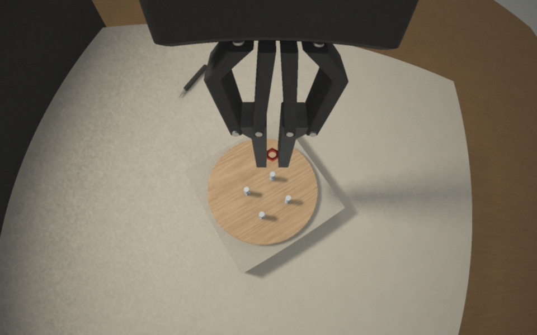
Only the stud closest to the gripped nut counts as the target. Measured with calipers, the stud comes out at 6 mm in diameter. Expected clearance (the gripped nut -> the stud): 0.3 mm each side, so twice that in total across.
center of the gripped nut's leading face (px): (272,155)
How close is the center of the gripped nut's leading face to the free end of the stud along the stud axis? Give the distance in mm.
Unclear at this size: roughly 39 to 67 mm. A closer look would settle it.
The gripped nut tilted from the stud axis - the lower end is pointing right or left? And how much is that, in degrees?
Hard to tell from this view: probably between 26 degrees left and 24 degrees right. I'd look again from closer, or from another side.
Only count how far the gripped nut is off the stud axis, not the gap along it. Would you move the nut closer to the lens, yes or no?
No
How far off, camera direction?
4.1 mm too close to the camera.
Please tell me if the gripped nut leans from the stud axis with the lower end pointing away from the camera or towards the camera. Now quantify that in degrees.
Hard to tell from this view: somewhere between 37 degrees towards and 16 degrees away. A closer look or another angle would help.
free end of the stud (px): (272,173)
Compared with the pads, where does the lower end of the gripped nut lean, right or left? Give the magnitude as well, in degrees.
Hard to tell from this view: somewhere between 32 degrees left and 8 degrees right. I'd look again from closer, or from another side.
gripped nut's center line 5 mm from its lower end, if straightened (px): (272,153)
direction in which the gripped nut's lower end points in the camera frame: [0.02, 0.23, 0.97]
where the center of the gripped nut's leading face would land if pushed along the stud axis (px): (271,177)
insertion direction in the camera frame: [0.00, 0.35, 0.94]
